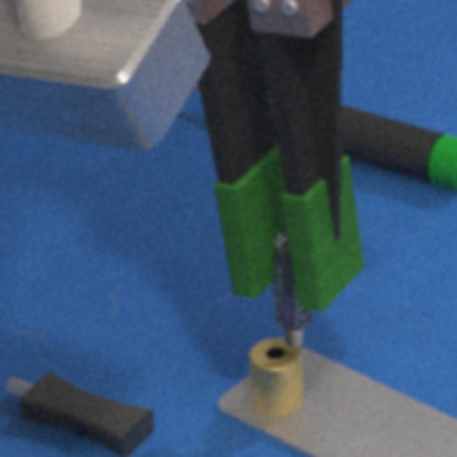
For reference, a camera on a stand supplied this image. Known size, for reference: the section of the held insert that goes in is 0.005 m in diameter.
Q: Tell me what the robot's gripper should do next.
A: Swing the held insert's top 11° away from the viewer, pivoting on its bottom. Move the held insert 5.2 mm to the left and 1.0 mm toward the viewer. Then push it straight in.
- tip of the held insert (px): (293,341)
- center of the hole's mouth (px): (275,353)
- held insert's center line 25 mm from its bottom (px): (293,279)
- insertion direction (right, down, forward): [0.01, 0.85, 0.53]
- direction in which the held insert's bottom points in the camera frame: [-0.02, 0.73, 0.68]
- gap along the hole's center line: 3.1 mm
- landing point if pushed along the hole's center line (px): (294,350)
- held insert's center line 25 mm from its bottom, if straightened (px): (290,267)
